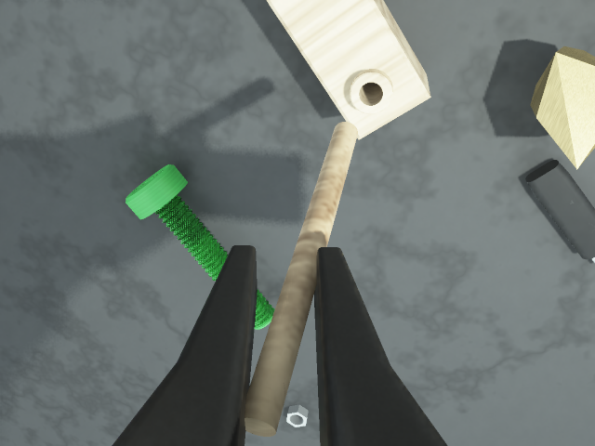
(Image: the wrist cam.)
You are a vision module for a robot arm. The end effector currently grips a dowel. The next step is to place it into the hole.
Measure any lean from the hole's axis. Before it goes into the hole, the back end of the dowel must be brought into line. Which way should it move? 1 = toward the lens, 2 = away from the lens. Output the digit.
1
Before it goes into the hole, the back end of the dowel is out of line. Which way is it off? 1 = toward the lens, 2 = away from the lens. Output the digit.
2
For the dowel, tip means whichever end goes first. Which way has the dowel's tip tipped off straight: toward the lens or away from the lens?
Toward the lens, by 16.8°.
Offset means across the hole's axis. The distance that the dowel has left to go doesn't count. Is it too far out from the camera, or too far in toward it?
Too far out from the camera, 3 mm.
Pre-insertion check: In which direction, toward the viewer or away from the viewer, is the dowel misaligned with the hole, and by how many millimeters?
Away from the viewer, 3 mm
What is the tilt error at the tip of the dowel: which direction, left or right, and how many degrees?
Right, 1.6°
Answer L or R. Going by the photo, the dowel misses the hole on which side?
L
